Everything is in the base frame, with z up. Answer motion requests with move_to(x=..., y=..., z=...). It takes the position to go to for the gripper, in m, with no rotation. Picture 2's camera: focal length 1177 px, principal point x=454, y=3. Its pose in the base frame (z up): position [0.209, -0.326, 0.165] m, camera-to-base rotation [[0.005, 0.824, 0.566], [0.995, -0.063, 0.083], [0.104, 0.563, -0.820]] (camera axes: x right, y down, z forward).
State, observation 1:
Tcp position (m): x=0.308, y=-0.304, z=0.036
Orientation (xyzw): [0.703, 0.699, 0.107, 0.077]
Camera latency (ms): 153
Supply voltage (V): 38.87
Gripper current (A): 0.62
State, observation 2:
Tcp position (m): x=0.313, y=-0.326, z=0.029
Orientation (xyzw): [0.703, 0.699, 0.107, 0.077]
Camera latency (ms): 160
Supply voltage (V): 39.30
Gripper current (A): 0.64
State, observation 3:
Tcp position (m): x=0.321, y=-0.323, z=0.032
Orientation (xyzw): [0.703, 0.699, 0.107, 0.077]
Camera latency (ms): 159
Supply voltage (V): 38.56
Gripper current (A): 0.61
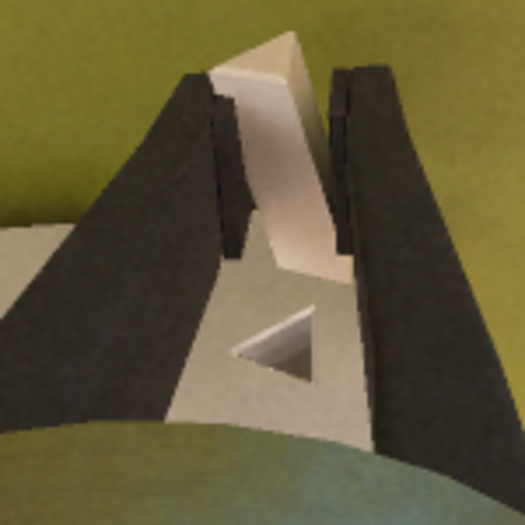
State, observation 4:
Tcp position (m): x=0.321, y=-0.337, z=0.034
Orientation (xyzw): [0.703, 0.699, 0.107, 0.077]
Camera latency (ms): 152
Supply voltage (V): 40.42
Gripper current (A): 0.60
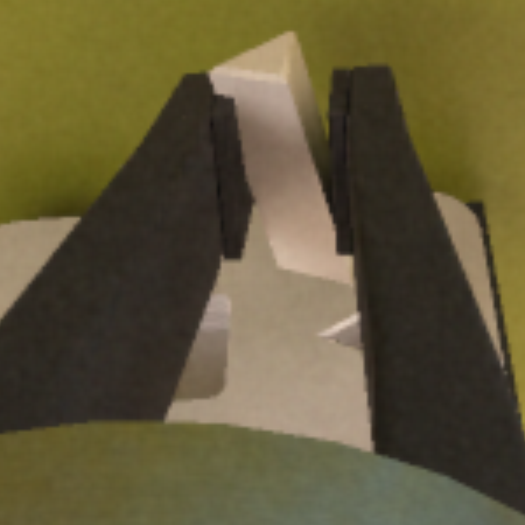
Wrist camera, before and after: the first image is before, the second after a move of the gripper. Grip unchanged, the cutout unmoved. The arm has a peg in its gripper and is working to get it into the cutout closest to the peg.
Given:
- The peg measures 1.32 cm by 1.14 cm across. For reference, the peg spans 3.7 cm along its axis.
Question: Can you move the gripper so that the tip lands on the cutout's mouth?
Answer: move_to(x=0.339, y=-0.331, z=0.033)

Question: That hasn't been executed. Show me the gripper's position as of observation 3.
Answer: x=0.321, y=-0.323, z=0.032
